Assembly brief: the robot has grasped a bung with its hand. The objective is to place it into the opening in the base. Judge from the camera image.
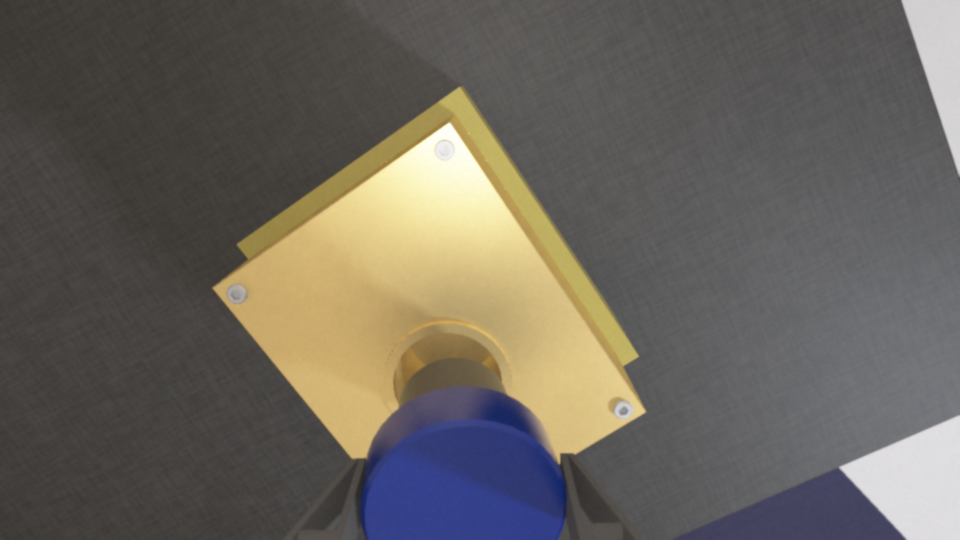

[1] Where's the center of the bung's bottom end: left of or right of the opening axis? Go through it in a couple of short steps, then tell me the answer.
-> Leading end at (453, 407), opening at (447, 384)
Gap along the axis ≈ 15.3 mm
Pushed straight in, it lands at (455, 384)
Its miss has a component of 7.8 px right
Scale that way ≈ 3.32 px/mm
Offset = 7.8 / 3.32 = 2.3 mm
=> Right
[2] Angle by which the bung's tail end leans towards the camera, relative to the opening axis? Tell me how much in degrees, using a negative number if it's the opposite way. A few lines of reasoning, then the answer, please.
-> If it were straight, the bung would be seen about 27° from end-on
It's seen about 30° from end-on
Its tail end leans 30 - 27 = 3° away from the camera, so its leading end points towards the camera
=> -3
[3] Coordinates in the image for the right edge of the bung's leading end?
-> (507, 409)
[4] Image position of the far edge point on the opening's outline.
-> (443, 433)
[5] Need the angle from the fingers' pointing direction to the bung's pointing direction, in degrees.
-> 6
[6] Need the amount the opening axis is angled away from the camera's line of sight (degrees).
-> 25
